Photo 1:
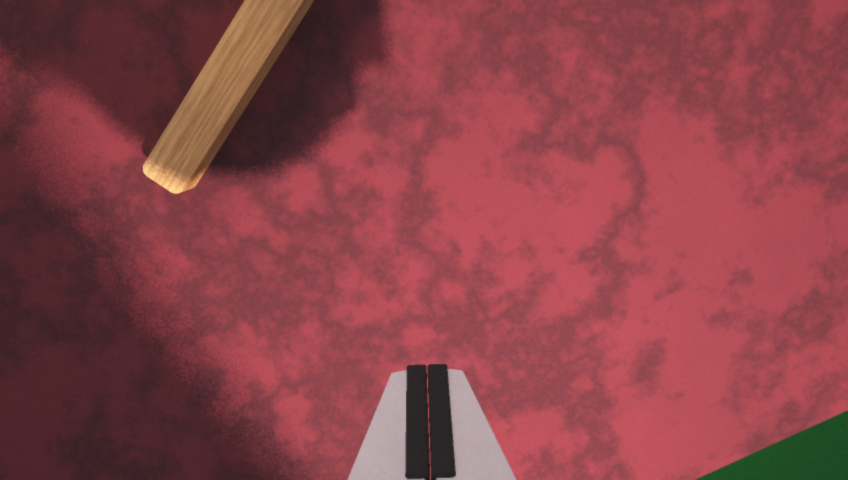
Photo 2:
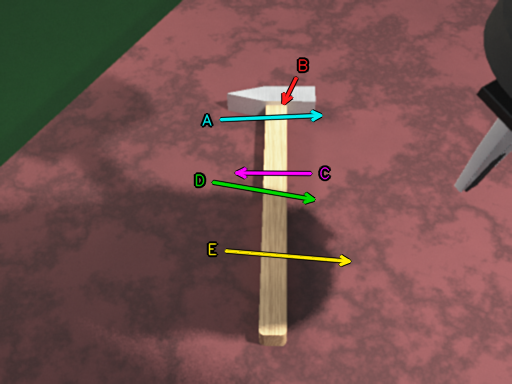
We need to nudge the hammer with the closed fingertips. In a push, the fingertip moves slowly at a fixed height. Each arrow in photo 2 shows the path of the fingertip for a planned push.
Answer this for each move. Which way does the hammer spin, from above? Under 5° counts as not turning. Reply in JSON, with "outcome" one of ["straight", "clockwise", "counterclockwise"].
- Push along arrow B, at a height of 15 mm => {"outcome": "straight"}
